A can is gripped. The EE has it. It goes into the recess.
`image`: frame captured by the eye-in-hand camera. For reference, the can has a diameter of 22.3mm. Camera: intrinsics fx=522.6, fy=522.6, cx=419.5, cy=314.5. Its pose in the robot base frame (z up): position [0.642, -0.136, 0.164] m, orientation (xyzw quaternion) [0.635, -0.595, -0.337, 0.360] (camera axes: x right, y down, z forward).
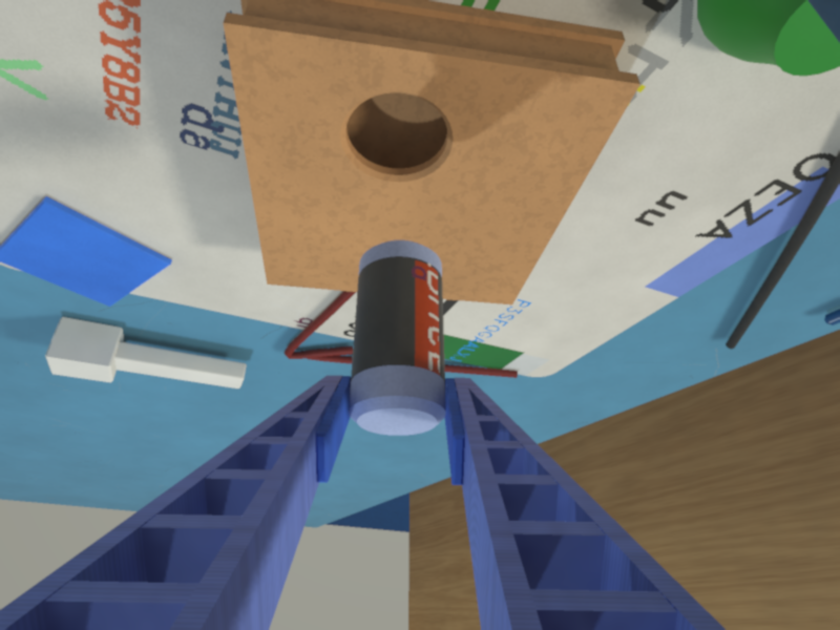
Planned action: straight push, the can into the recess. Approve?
No. Shift the can 4.3 mm closer to the camera. Then guide it straight in.
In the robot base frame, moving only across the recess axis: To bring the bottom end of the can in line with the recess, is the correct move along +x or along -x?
+x
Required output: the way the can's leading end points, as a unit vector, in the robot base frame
[0.00, 0.00, -1.00]
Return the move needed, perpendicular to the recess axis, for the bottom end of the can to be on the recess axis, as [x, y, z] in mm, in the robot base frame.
[4.3, 2.1, 0.0]
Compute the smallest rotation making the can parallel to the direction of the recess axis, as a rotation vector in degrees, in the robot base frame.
[0, 0, 0]
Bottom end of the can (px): x=400, y=261
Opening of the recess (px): x=396, y=140
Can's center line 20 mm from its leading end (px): x=399, y=324
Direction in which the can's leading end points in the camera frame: [0.00, -0.86, 0.51]
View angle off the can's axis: 53 deg
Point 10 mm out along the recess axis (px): x=396, y=163
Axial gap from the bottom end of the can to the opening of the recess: 42.6 mm
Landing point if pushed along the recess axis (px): x=403, y=152
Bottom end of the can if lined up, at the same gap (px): x=393, y=251
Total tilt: 0 deg
